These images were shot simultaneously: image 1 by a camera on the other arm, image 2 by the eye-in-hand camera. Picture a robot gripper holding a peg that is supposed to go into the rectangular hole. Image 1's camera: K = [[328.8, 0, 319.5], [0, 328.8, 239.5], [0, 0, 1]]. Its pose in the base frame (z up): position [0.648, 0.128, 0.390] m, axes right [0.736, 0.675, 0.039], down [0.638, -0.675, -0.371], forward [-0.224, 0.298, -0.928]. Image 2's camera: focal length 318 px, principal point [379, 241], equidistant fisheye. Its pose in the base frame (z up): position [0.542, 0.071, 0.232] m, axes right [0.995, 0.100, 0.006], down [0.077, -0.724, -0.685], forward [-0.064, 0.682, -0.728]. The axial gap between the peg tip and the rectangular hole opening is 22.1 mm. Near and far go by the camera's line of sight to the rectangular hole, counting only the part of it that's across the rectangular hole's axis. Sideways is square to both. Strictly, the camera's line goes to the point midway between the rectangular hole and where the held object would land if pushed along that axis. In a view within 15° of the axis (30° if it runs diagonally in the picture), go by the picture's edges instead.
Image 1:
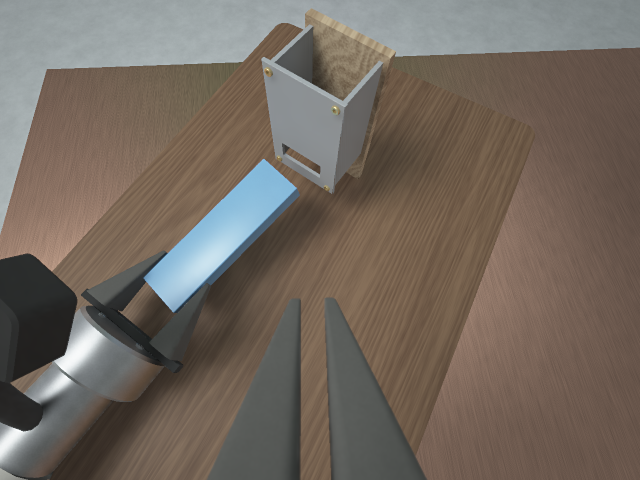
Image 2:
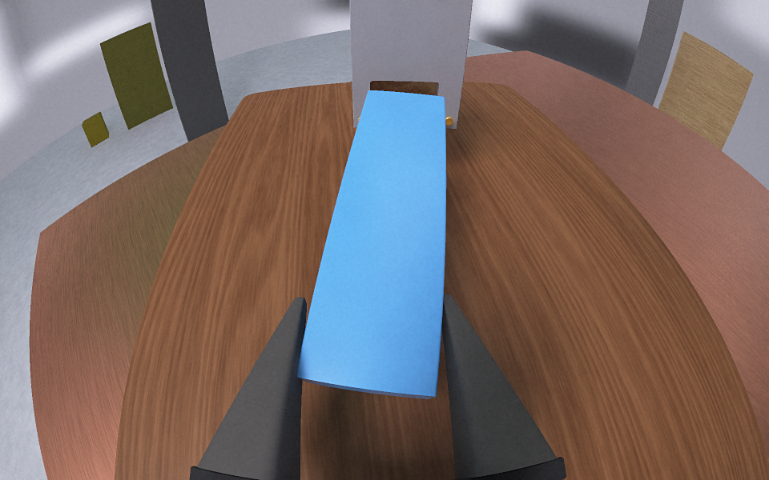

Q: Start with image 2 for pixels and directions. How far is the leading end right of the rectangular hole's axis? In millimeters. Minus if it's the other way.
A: -1

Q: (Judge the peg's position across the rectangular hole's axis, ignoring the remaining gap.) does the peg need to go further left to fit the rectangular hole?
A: no

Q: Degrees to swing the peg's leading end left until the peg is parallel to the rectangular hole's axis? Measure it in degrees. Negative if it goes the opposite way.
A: 12

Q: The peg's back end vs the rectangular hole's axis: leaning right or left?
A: Left

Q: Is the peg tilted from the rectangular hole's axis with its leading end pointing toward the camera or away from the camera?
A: Toward

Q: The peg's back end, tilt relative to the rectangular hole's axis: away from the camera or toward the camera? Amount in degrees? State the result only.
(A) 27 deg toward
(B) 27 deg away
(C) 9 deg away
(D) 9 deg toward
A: C

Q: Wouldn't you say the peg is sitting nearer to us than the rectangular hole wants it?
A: Yes

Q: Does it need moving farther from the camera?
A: Yes.
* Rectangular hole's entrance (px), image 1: [301, 160]
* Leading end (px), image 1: [282, 177]
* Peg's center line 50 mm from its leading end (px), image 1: [235, 223]
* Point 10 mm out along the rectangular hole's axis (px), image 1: [293, 169]
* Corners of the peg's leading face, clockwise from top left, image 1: [263, 158], [296, 188], [300, 195], [268, 166]
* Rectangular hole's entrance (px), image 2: [404, 94]
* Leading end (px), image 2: [405, 105]
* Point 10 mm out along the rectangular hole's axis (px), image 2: [406, 101]
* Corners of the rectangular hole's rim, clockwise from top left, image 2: [369, 81], [439, 82], [436, 108], [370, 107]
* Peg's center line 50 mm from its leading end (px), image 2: [395, 181]
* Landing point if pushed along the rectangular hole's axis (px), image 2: [401, 90]
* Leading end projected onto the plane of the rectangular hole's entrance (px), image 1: [299, 157]

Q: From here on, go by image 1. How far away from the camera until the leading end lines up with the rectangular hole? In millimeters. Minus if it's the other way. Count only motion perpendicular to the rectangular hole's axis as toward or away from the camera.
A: 2

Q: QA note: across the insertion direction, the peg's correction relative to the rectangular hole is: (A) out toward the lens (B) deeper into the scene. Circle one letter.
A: B
